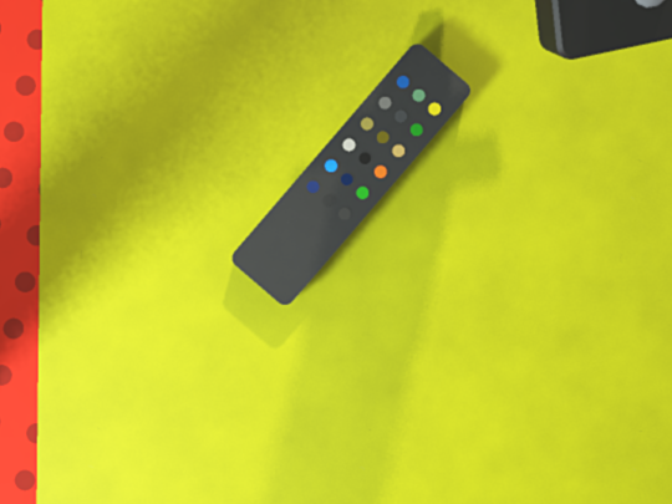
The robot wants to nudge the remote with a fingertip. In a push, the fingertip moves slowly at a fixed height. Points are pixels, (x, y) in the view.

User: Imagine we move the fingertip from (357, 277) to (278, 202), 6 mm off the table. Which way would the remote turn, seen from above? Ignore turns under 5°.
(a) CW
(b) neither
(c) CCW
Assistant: a
